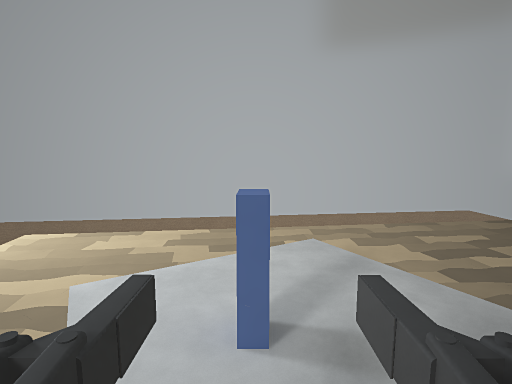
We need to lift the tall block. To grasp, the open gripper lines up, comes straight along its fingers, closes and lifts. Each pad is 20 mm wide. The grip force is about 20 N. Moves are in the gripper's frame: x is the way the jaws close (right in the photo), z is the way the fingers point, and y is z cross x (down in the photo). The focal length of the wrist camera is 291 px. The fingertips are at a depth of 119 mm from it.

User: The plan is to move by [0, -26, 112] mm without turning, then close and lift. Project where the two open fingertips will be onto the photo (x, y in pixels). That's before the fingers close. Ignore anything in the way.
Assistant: [203, 195] and [309, 195]

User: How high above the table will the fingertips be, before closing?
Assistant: 119 mm

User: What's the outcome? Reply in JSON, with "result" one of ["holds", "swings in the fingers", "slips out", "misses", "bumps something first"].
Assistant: {"result": "holds"}

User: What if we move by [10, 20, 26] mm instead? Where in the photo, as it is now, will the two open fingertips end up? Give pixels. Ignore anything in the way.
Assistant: [195, 310] and [356, 310]

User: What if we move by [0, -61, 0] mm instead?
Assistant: [148, 146] and [364, 146]

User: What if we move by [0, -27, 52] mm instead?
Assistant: [184, 208] and [327, 208]

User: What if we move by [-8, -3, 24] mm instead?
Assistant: [156, 268] and [324, 268]
